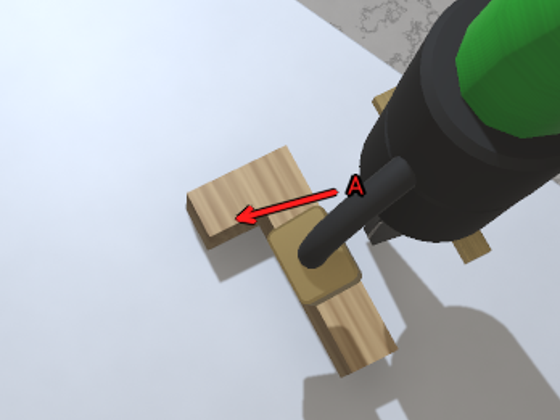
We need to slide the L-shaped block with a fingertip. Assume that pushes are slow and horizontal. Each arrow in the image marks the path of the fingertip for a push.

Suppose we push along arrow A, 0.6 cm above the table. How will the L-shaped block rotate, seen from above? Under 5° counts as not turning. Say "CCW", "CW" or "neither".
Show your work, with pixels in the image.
The push goes from (334, 192) to (239, 218).
In the image, it goes mostly left.
The center of mass is at (294, 251). Projected to the push's height, it's at (292, 255).
The push's line passes above the center of mass.
Pushing left, above the center of mass, turns it counterclockwise.
Answer: CCW
